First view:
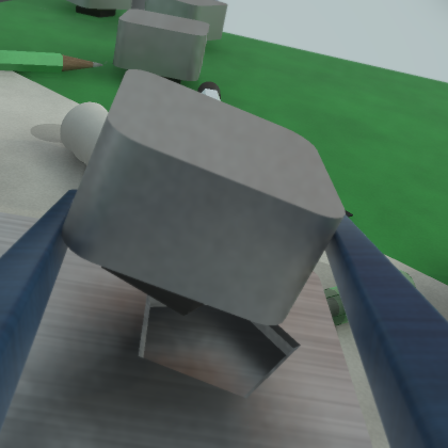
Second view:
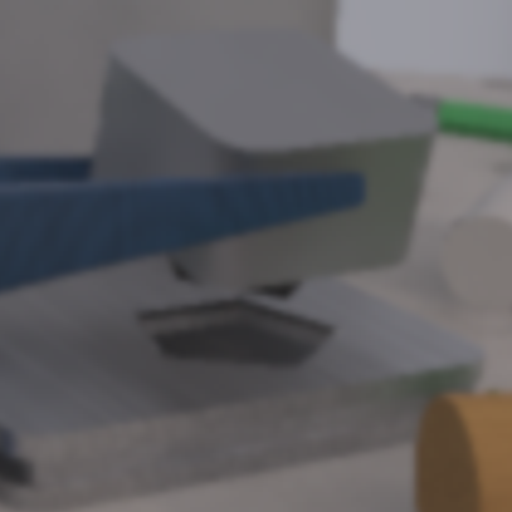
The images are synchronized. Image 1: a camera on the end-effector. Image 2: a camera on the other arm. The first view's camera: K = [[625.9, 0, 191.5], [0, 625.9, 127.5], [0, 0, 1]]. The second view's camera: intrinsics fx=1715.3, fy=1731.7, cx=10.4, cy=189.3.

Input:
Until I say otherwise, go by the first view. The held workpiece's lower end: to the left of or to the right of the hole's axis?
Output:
left
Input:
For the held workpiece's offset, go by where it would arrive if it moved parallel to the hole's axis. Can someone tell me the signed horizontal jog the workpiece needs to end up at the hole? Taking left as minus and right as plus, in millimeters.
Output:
+13 mm
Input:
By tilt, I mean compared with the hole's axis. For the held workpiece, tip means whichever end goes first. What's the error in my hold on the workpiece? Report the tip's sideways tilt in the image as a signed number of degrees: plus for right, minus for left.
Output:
-13°
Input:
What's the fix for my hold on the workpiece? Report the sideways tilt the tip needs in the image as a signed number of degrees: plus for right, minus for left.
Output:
13°
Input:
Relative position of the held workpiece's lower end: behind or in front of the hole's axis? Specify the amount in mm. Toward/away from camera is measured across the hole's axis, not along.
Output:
6 mm behind
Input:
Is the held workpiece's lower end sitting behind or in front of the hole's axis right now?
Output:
behind
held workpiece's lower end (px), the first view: (164, 264)
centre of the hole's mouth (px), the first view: (214, 331)
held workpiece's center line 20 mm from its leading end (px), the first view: (203, 182)
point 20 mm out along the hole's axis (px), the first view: (234, 244)
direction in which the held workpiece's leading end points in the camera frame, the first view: [-0.39, 0.86, 0.32]
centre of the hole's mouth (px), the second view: (234, 331)
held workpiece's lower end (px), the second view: (237, 254)
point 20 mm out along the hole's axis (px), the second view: (241, 210)
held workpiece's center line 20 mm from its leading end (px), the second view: (257, 145)
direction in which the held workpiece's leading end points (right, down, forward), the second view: [-0.11, 0.89, 0.44]
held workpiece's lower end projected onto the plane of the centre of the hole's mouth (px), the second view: (234, 304)
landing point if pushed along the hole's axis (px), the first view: (157, 299)
